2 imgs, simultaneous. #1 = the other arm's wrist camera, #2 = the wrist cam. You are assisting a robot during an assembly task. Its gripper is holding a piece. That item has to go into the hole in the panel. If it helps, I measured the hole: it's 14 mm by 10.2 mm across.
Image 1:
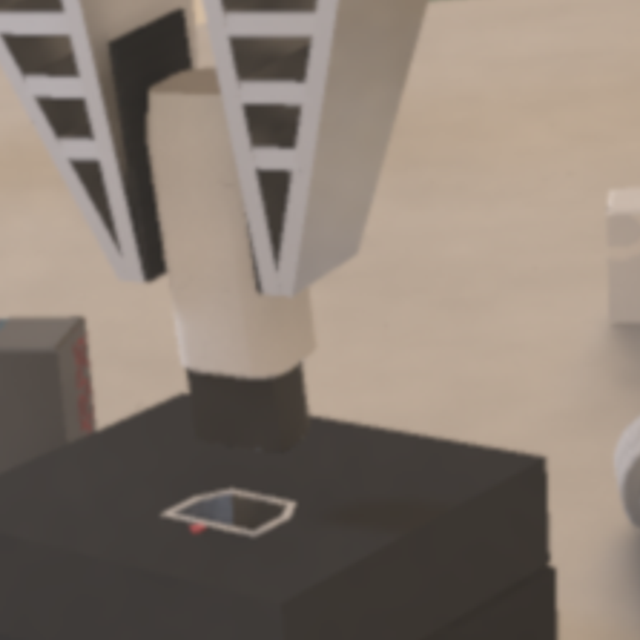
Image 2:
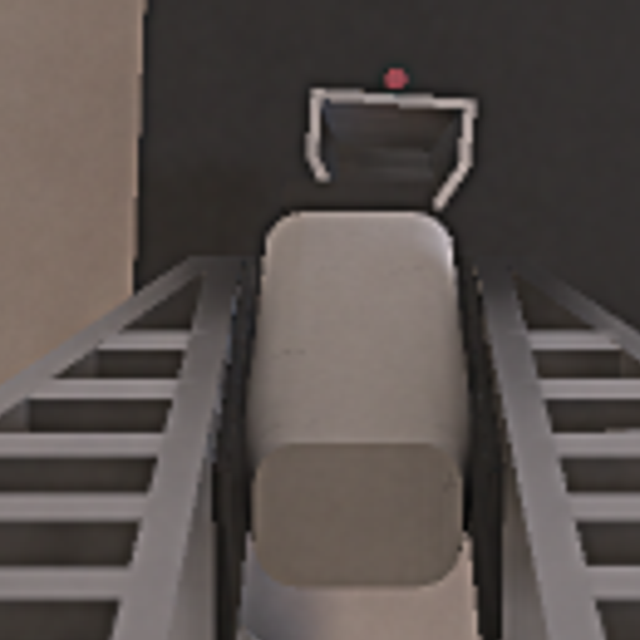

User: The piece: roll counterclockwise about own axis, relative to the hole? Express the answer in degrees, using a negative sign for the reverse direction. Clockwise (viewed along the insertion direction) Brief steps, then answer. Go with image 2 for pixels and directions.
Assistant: Across its tip, its midline runs from (285, 227) to (431, 227)
Matched to the hole, that would run from (285, 222) to (431, 232)
So it's rolled about 4° counterclockwise
=> 4
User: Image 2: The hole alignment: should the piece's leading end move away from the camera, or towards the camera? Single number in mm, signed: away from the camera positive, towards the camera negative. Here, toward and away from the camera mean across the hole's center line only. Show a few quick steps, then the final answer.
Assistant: Image 2: tip at (358, 227), hole at (389, 151)
Image 1: tip at (259, 433), hole at (235, 510)
Let g be the gap along the axis, d the offset away from image 2's camera, and s the offset to the right in image 2
s ≈ -2.9 mm
In image 2 it looks 7.1 mm out along the axis: 0.44 g + 0.9 d + 0.02 s = 7.1
In image 1 it looks 10.1 mm out along the axis: 0.93 g + 0.29 d + 0.21 s = 10.1
Solving: g = 10.7 mm, d = 2.7 mm
=> -2.7
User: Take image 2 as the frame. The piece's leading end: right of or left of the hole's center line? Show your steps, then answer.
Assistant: Tip at (358, 227), hole at (389, 151)
Gap along the axis ≈ 10.6 mm
Pushed straight in, it lands at (359, 176)
Its miss has a component of 29.5 px left
Scale that way ≈ 10.07 px/mm
Offset = 29.5 / 10.07 = 2.9 mm
=> left
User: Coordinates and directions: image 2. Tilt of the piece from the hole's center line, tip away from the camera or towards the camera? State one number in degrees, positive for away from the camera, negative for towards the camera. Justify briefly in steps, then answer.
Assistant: If it were straight, the piece would be seen about 28° from end-on
It's seen about 23° from end-on
Its rear end leans 28 - 23 = 5° towards the camera, so its tip points away from the camera
=> 5
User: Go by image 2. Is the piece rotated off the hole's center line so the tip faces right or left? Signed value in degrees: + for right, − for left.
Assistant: 0
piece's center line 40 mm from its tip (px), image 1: (219, 149)
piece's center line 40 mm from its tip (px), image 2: (358, 447)
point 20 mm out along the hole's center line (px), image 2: (390, 251)
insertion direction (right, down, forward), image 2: [0.00, -0.31, 0.95]
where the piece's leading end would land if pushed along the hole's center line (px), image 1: (265, 507)
